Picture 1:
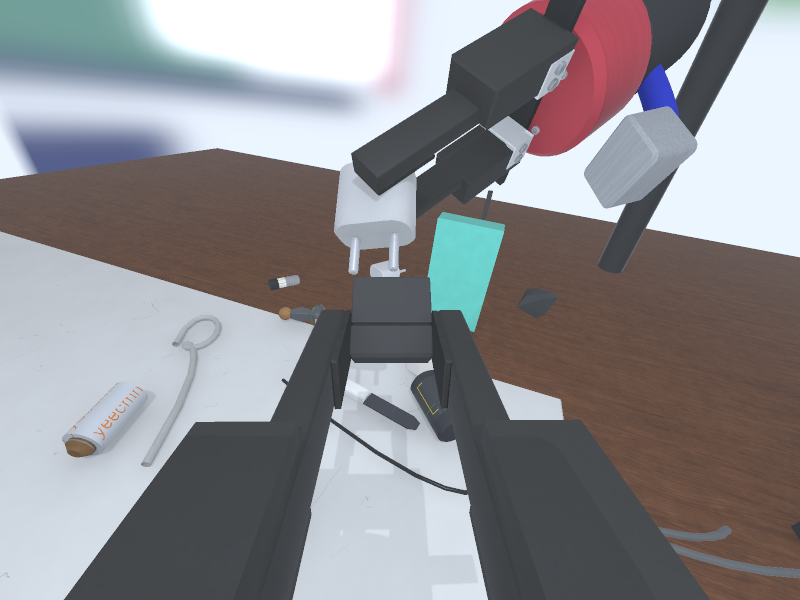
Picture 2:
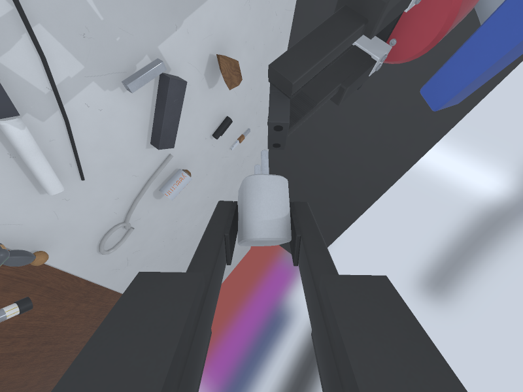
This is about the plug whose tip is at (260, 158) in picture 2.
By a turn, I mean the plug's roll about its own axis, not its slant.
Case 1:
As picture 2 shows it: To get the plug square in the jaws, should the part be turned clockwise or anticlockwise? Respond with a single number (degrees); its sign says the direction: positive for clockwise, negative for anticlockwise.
-14

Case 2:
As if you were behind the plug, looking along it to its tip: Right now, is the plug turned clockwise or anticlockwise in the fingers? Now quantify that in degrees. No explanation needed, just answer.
14° clockwise
